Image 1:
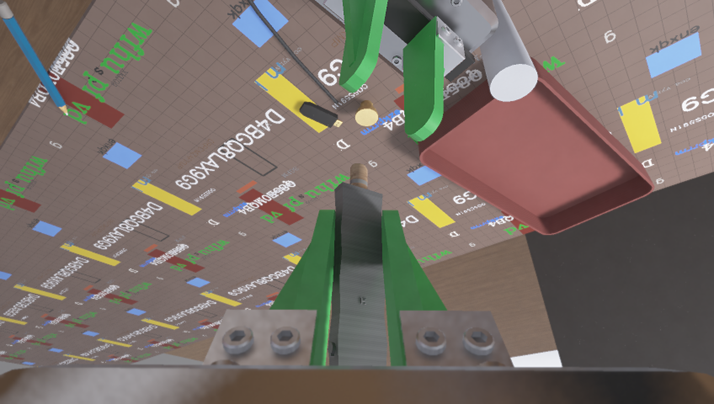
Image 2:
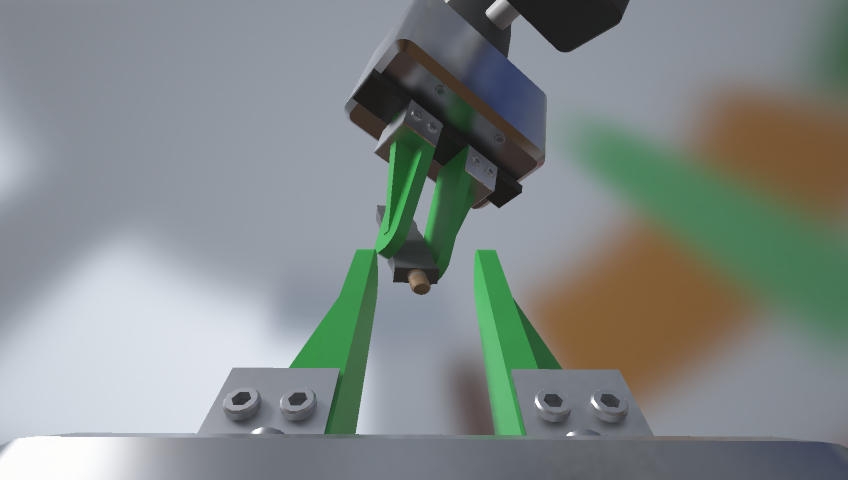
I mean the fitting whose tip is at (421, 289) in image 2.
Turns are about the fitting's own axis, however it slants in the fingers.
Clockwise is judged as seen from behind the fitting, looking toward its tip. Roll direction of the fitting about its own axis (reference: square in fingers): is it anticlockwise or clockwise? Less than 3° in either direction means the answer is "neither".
Clockwise
